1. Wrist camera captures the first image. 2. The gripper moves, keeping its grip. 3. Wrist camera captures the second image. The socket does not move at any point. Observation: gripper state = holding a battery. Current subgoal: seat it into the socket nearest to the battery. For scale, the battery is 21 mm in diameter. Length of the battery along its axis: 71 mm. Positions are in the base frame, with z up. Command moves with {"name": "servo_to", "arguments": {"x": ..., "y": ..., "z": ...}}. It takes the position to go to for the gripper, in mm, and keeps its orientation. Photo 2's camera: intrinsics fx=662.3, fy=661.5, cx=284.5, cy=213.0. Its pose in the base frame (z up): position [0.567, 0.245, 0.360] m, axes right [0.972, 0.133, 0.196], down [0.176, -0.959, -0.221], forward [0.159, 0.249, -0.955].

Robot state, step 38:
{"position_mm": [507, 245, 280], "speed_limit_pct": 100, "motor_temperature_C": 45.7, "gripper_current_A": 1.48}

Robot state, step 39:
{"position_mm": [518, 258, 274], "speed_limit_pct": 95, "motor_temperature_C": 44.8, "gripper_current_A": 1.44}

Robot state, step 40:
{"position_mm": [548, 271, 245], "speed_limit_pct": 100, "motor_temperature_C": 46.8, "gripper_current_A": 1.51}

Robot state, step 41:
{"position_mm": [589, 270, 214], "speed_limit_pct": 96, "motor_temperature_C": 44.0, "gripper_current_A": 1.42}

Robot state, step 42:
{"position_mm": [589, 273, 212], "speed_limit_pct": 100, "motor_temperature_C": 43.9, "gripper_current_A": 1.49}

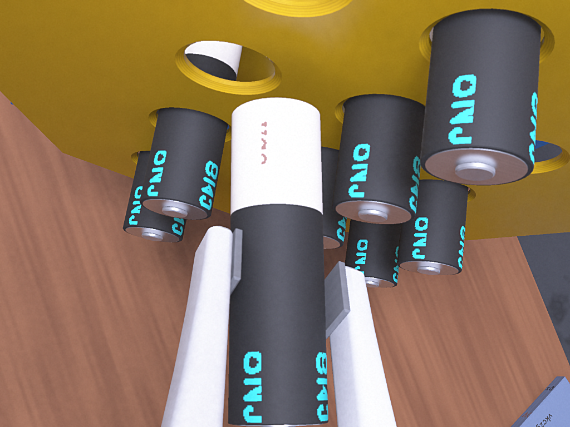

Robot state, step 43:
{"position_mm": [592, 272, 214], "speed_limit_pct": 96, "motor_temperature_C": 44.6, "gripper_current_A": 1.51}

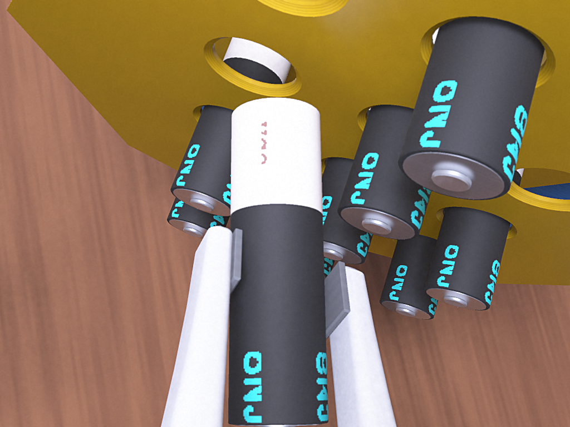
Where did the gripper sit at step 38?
[507, 245, 280]
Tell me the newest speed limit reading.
96%
